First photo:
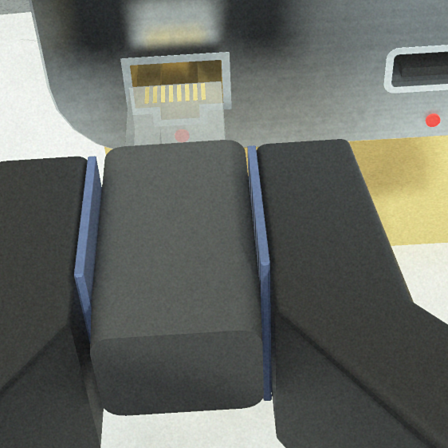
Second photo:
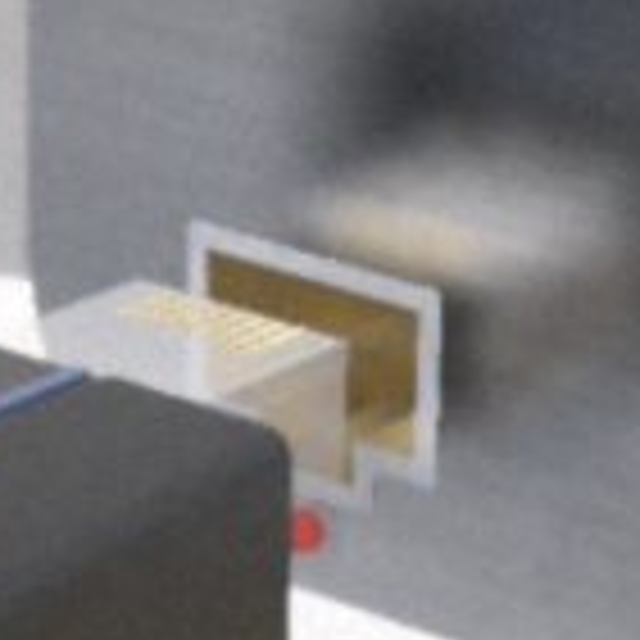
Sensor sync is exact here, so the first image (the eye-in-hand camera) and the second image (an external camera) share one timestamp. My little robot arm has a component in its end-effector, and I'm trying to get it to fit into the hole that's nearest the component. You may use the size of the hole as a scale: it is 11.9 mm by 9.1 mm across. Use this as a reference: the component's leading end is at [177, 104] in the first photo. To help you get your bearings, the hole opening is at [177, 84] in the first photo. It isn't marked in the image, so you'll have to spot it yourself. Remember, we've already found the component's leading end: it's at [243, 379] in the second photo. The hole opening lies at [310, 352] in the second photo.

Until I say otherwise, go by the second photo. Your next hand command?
It's lined up and straight, so push it straight in.
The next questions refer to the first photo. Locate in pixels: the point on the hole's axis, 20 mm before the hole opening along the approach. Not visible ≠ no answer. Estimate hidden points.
[178, 183]
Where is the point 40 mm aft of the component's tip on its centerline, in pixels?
[179, 359]
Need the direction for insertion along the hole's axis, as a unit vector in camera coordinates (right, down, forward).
[-0.03, -0.65, 0.76]
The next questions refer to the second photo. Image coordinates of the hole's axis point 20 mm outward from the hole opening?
[2, 482]
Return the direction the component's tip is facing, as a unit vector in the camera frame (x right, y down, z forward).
[0.63, -0.22, 0.74]
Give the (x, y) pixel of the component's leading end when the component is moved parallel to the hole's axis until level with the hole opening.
[309, 351]
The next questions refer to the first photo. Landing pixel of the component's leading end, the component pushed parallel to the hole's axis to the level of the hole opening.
[177, 84]
